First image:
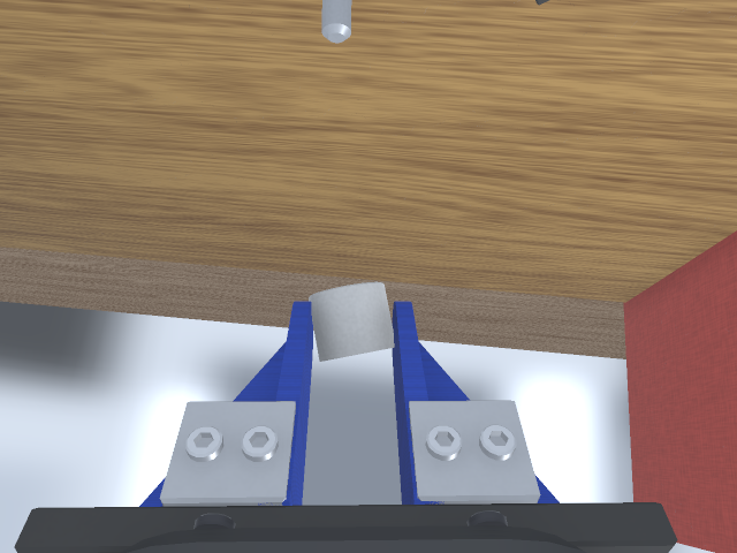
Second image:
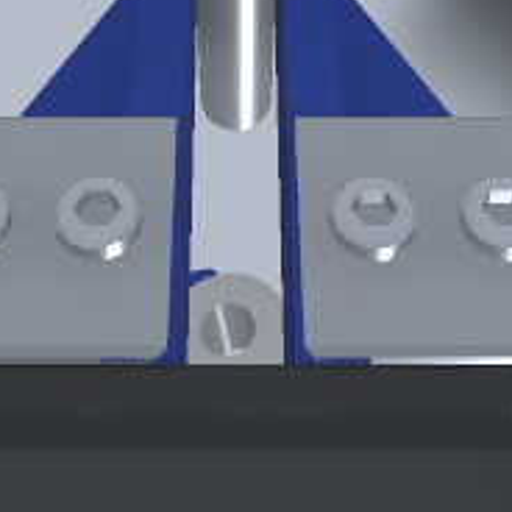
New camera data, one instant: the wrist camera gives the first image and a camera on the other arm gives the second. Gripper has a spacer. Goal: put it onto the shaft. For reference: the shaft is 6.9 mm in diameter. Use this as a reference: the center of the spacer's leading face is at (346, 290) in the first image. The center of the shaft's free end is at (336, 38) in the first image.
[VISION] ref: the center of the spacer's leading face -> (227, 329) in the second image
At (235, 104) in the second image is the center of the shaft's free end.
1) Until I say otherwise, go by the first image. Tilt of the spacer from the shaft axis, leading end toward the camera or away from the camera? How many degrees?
0.8° toward
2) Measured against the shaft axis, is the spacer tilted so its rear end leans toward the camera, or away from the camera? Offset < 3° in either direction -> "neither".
neither
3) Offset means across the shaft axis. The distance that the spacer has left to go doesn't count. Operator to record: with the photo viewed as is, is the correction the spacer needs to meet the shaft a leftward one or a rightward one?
Leftward
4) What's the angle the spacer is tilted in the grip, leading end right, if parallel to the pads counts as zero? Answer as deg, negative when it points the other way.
-10.8
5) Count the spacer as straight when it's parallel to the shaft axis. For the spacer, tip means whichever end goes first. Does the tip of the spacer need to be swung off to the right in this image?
Yes.
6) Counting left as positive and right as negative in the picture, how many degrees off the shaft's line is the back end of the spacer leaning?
-10.8°
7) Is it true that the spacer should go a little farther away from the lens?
Yes
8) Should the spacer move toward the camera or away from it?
away
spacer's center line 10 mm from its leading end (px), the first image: (354, 336)
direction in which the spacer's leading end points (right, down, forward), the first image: [-0.19, -0.97, 0.12]
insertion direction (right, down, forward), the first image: [0.00, -0.99, 0.15]
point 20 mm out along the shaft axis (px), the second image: (235, 184)
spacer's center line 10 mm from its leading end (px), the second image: (235, 362)
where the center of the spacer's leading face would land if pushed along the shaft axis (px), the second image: (224, 137)
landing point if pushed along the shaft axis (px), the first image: (347, 31)
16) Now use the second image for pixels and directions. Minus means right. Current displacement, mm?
1 mm
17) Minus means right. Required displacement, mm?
-1 mm
